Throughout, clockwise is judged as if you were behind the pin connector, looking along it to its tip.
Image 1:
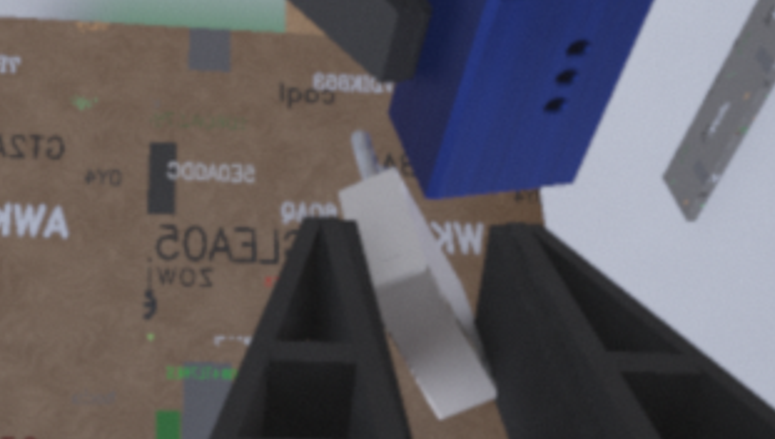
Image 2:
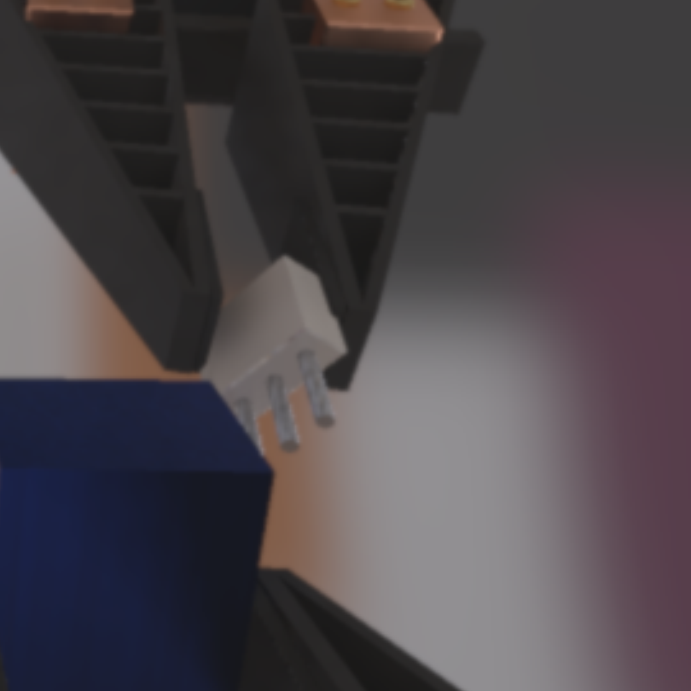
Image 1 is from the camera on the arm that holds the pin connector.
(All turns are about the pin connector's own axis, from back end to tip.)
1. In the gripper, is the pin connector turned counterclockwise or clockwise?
Counterclockwise

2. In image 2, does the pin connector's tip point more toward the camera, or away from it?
Toward

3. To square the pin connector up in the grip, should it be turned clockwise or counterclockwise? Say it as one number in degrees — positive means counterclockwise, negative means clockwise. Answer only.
-31.0
